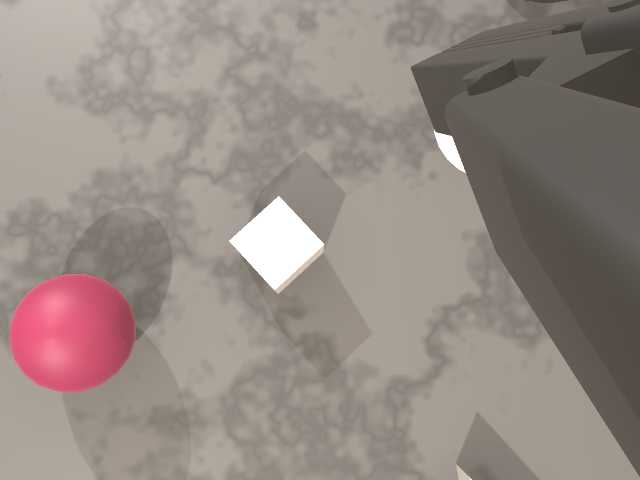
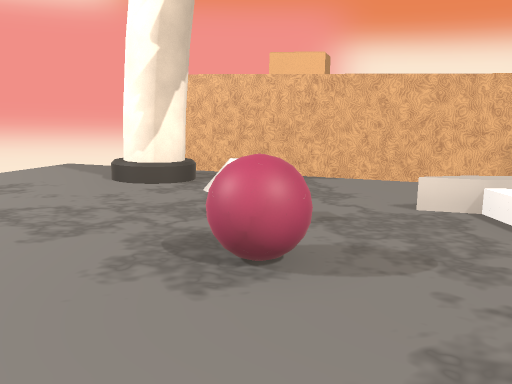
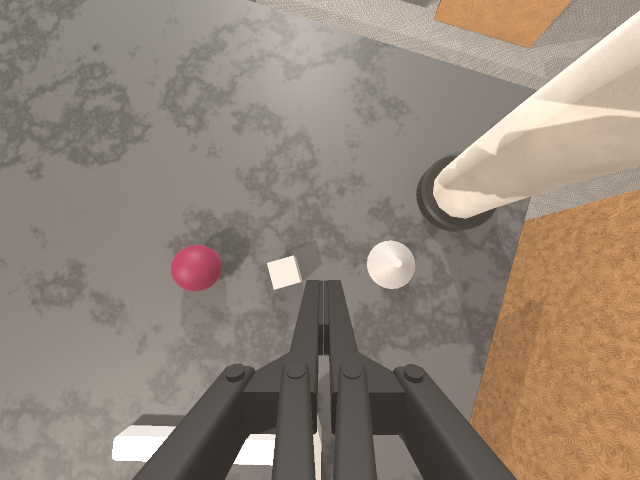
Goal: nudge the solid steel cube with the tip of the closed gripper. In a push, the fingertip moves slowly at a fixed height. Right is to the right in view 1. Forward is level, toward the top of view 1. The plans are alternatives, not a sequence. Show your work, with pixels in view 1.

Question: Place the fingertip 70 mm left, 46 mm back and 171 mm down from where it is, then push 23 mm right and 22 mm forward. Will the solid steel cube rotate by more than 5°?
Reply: Center of mass: (278, 246)
Path: (221, 325) to (272, 278)
Looking along the push, its line passes 9 mm right of the center of mass.
Pushing on the right turns it counterclockwise.
Answer: Yes

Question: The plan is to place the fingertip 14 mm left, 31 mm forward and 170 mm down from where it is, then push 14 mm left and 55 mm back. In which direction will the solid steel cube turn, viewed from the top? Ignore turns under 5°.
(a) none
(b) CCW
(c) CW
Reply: Center of mass: (278, 246)
Path: (341, 162) to (313, 278)
Looking along the push, its line passes 19 mm left of the center of mass.
Pushing on the left turns it clockwise.
Answer: c

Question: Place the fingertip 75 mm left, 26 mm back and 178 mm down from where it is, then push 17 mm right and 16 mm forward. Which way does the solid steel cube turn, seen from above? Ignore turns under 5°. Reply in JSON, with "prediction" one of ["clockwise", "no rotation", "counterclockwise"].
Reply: Center of mass: (278, 246)
Path: (212, 284) to (248, 251)
Looking along the push, its line passes 9 mm left of the center of mass.
Pushing on the left turns it clockwise.
Answer: {"prediction": "clockwise"}

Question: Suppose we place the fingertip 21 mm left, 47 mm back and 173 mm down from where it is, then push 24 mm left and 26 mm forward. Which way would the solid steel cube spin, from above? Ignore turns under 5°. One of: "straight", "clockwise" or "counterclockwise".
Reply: Center of mass: (278, 246)
Path: (327, 329) to (276, 274)
Looking along the push, its line passes 9 mm left of the center of mass.
Pushing on the left turns it clockwise.
Answer: clockwise

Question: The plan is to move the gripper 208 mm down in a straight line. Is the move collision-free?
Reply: Path of the gripper's tip: (460, 82) to (365, 238)
Height above the table: 187 mm to -21 mm
After 186 mm, a finger hits the table at (378, 241).
Answer: No

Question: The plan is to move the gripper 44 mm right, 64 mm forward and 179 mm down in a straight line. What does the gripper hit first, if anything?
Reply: Path of the gripper's tip: (460, 82) to (458, 102)
Height above the table: 187 mm to 8 mm
After 179 mm, a finger hits the steel cone at (477, 107).
Answer: The steel cone
